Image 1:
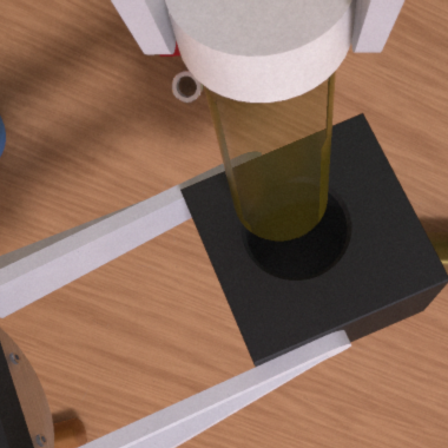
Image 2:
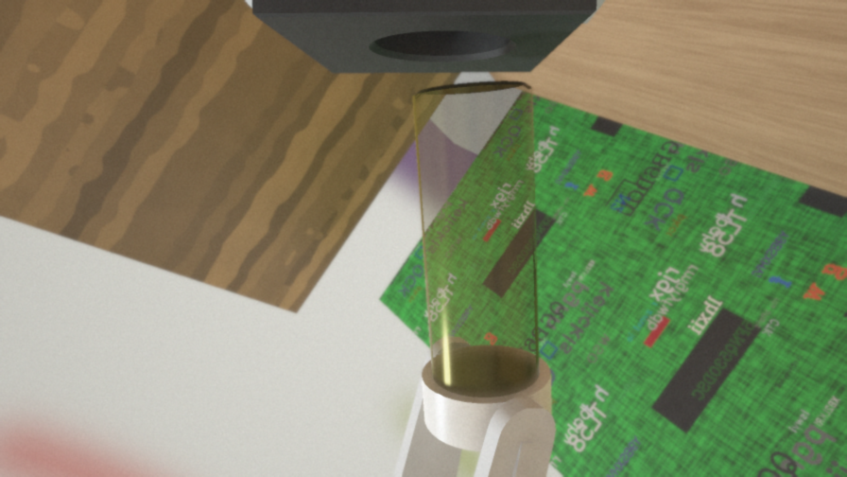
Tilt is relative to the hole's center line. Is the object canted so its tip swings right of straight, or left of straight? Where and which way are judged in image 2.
Left
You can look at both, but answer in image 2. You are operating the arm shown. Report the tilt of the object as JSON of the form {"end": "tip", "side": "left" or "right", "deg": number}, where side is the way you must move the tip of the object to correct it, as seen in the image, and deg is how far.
{"end": "tip", "side": "right", "deg": 3.8}
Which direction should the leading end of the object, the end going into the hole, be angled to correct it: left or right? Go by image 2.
right
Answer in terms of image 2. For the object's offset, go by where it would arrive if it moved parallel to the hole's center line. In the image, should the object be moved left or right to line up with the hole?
Left
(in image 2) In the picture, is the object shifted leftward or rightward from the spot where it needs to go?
It's shifted rightward.
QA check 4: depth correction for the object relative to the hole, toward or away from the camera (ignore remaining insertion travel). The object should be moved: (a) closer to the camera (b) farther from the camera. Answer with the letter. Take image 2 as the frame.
b
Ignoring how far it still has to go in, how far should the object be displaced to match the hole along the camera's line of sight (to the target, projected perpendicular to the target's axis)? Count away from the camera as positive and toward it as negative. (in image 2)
+1.7 mm
